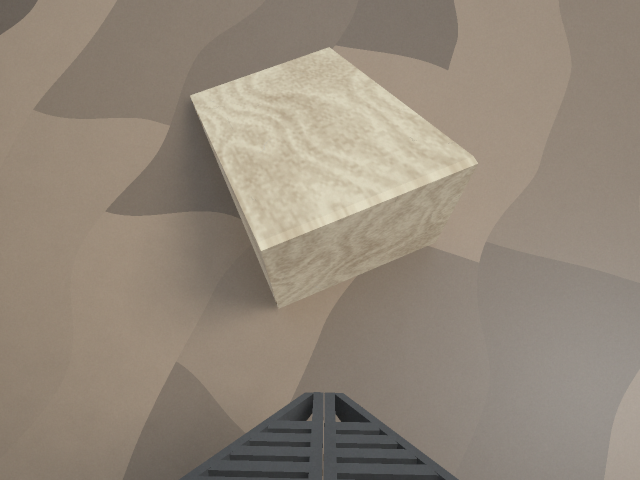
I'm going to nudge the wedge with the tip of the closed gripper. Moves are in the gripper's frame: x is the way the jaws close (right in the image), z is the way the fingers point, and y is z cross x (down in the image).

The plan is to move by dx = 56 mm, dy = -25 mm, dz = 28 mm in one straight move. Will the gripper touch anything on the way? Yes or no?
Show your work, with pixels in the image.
Path of the gripper's tip: [324, 401] to [573, 234]
Height above the table: 37 mm to 34 mm
Nothing is in the way.
Answer: No

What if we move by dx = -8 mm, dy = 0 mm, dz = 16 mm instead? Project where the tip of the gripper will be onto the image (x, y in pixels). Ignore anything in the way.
[288, 354]

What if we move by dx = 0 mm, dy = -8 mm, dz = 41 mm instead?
[326, 274]

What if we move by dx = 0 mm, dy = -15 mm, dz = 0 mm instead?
[325, 335]

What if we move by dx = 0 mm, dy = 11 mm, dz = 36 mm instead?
[325, 345]

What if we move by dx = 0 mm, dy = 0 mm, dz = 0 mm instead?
[321, 401]
